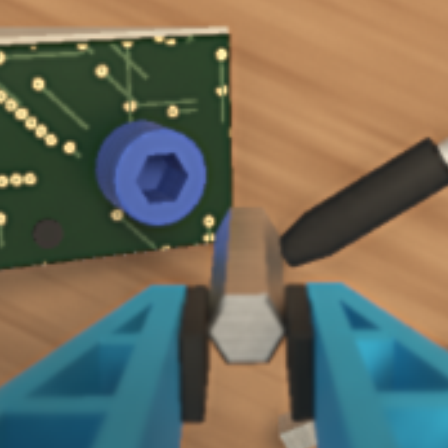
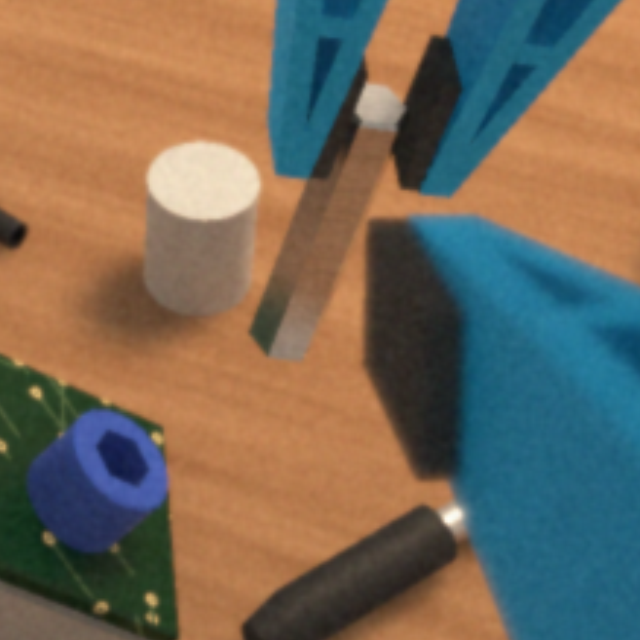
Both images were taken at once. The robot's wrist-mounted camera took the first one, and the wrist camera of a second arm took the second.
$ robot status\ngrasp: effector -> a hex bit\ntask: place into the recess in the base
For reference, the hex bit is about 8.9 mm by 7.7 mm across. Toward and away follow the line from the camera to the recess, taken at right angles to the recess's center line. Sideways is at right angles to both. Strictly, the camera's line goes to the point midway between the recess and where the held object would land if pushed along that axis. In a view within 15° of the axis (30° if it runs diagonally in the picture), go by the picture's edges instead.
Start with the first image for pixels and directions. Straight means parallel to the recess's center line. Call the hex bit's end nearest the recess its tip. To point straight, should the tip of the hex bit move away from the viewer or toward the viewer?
toward
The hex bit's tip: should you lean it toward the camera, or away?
toward
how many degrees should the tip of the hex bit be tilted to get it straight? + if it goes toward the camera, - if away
+20°
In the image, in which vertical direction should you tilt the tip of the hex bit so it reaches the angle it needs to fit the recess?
Down
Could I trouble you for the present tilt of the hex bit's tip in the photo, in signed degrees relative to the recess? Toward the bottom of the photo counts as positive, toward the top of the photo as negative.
-12°
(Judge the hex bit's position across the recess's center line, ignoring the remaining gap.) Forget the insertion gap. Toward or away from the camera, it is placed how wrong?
Too far away from the camera
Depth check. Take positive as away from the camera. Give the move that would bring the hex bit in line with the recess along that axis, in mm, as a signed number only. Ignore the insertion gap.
-2.0
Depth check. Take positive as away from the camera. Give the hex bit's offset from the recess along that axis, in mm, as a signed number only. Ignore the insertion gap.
+2.0
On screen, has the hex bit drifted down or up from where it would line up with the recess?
Down
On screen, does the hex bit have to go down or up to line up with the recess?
Up
